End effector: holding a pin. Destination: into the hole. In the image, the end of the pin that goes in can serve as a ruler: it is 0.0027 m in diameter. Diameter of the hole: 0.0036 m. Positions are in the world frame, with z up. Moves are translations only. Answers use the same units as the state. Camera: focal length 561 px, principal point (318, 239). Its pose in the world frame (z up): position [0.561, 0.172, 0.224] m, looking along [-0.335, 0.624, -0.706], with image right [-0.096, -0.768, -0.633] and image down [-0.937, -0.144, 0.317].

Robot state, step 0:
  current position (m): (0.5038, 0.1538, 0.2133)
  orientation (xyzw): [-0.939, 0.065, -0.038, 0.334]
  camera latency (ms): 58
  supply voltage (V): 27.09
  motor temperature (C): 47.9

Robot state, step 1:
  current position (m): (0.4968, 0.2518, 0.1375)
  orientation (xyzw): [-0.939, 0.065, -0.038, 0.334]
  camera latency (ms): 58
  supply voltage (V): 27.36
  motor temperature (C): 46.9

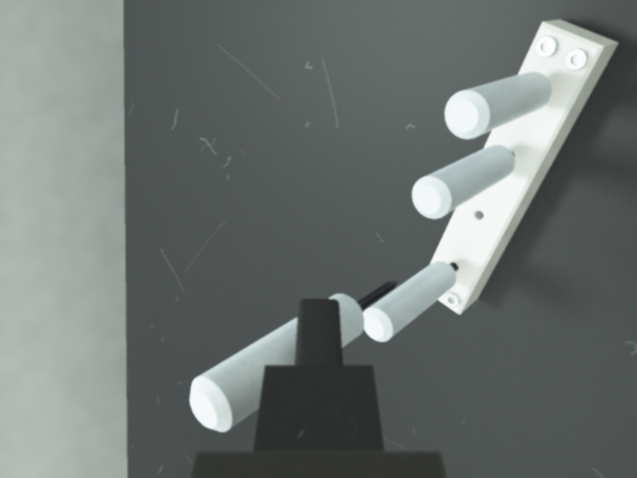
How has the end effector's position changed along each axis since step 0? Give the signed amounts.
(-0.0070, 0.0980, -0.0758)
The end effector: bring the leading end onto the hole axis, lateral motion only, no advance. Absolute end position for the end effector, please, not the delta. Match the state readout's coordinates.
(0.4974, 0.2554, 0.1375)
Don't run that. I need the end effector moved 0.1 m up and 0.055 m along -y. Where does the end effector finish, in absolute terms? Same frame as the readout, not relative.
(0.4968, 0.1968, 0.2375)
